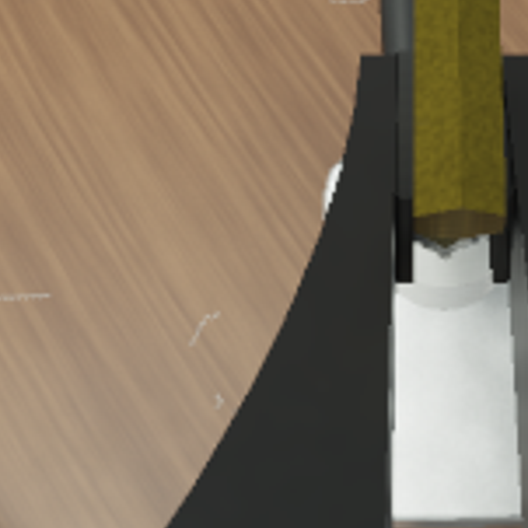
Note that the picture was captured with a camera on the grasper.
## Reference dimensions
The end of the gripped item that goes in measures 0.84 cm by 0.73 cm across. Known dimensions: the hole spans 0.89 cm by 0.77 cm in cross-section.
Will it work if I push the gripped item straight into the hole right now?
Yes. It's lined up and straight, so push it straight in.
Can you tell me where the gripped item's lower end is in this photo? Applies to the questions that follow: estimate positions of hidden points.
(445, 217)
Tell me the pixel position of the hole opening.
(445, 222)
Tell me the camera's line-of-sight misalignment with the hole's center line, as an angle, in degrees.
18.6 degrees
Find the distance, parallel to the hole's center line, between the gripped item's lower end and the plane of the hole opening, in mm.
2 mm
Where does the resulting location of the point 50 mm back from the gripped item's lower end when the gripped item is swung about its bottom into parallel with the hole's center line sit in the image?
(455, 42)
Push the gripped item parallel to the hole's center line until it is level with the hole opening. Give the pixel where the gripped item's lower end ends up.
(444, 222)
